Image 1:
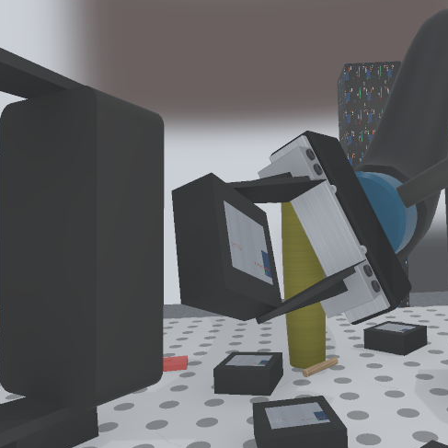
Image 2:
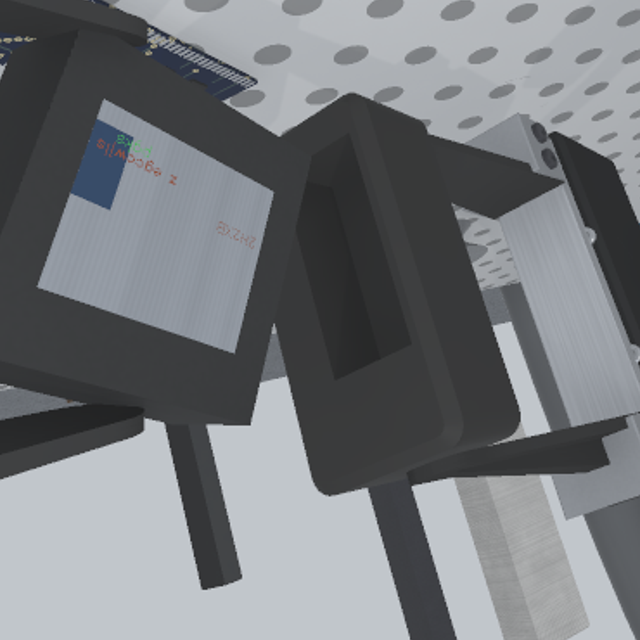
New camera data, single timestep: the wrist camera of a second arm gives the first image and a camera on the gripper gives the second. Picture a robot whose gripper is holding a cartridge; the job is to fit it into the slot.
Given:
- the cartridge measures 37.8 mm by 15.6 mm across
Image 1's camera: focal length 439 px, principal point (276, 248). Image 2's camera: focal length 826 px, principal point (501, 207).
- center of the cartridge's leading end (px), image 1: (196, 235)
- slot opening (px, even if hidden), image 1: (132, 265)
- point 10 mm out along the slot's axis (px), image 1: (160, 264)
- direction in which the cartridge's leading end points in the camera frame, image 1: [-0.45, -0.28, -0.85]
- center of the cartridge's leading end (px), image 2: (244, 286)
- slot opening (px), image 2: (342, 253)
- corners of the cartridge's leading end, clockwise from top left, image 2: (239, 174), (312, 157), (250, 425), (173, 424)
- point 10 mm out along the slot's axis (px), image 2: (301, 247)
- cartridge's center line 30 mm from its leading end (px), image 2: (37, 200)
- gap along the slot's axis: 25 mm
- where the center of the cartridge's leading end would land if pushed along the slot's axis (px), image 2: (357, 296)
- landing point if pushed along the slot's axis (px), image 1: (134, 232)

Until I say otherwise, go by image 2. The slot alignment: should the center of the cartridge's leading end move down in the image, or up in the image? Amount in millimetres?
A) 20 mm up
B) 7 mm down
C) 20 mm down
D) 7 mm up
D

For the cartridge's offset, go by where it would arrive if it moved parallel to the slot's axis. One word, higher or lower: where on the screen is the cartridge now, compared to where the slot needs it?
lower

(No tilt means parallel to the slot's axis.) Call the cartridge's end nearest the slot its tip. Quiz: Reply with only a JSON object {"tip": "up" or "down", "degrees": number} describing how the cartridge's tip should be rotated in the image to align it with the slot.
{"tip": "up", "degrees": 14.4}

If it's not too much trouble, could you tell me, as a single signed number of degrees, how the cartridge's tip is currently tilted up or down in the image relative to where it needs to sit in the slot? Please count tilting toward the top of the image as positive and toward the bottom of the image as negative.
-14.4°

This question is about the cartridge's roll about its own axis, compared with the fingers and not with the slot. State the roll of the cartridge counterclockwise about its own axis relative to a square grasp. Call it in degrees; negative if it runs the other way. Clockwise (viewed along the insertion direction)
7.7

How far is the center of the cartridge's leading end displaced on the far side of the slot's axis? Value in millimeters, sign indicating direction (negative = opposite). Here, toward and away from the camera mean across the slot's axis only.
-4

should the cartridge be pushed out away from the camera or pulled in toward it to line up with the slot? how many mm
pushed out away from the camera, 4 mm

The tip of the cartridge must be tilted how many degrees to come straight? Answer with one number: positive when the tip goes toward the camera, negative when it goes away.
-7.3°

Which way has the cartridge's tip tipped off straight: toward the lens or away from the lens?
Toward the lens, by 7.3°.

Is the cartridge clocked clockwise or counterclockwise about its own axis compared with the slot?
clockwise
